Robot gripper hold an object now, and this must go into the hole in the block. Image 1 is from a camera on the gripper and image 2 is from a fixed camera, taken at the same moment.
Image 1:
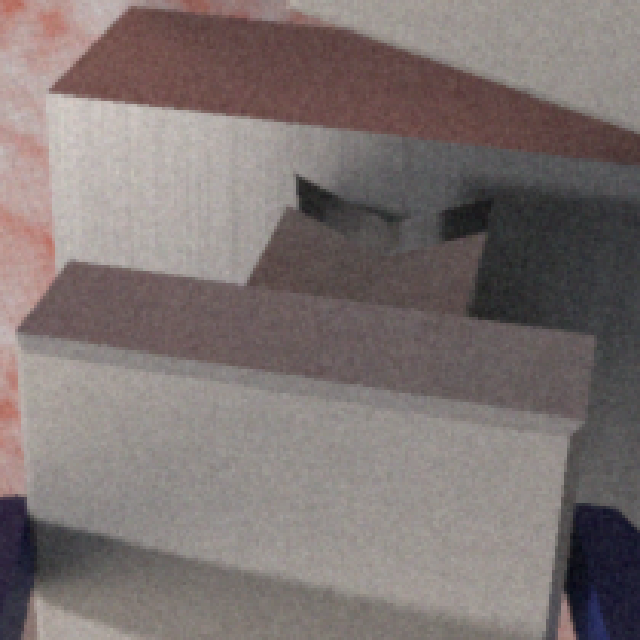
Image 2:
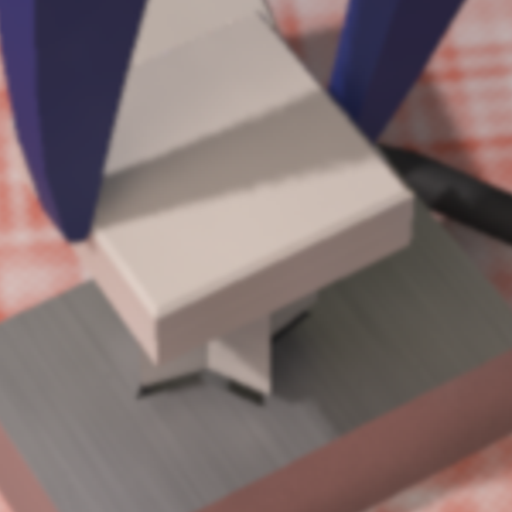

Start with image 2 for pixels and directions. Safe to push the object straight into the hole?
No. Move the object 0.8 mm left and 0.9 mm to the far side. Then slide it straight in.
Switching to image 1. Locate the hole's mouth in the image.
(385, 303)
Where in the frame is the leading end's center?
(381, 329)
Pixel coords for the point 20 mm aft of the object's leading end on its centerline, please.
(341, 441)
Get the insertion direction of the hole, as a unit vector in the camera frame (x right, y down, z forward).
[0.23, -0.44, 0.87]
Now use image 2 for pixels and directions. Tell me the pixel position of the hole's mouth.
(209, 332)
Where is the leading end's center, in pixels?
(213, 324)
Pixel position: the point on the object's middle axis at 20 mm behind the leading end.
(211, 248)
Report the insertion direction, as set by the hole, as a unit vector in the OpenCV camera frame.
[-0.02, 0.60, 0.80]
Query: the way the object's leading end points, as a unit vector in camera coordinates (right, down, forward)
[-0.02, 0.60, 0.80]
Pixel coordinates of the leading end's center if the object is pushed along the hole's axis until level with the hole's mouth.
(214, 336)
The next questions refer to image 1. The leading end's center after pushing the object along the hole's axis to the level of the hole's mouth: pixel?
(387, 313)
